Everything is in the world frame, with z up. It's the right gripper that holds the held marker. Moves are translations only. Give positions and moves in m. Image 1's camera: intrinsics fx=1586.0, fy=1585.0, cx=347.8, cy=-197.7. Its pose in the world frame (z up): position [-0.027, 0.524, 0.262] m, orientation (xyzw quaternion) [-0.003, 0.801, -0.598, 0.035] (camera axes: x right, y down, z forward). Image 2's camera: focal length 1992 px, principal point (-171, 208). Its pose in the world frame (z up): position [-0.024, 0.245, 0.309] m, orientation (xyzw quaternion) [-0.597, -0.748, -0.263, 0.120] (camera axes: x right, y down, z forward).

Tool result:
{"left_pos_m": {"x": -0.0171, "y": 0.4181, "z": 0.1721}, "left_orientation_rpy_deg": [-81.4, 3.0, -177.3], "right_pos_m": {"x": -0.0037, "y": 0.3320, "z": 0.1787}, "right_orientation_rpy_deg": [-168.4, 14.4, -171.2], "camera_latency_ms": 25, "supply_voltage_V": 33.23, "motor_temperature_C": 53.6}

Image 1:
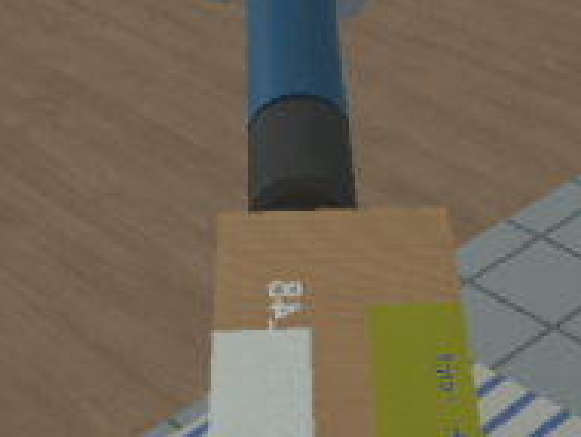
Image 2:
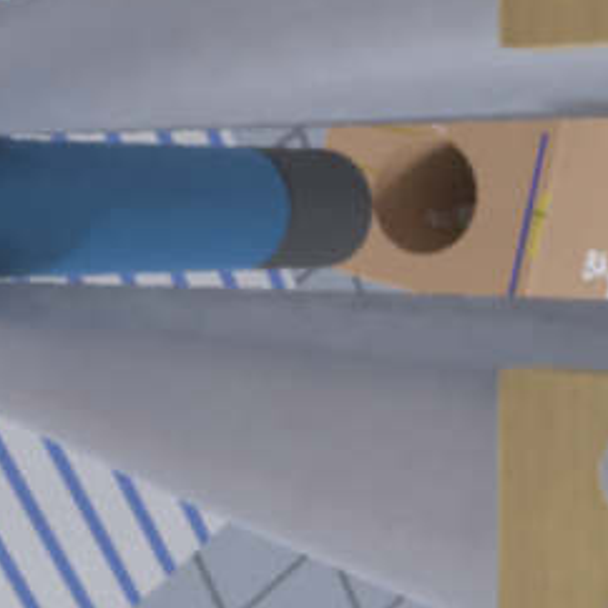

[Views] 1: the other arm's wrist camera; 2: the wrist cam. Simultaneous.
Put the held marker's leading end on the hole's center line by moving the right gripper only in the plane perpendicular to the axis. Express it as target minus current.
{"x": -0.0019, "y": -0.0001, "z": 0.0006}

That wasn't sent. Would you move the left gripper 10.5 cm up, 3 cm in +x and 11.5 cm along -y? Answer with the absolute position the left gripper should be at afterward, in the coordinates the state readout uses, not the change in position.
{"x": 0.0129, "y": 0.3031, "z": 0.2771}
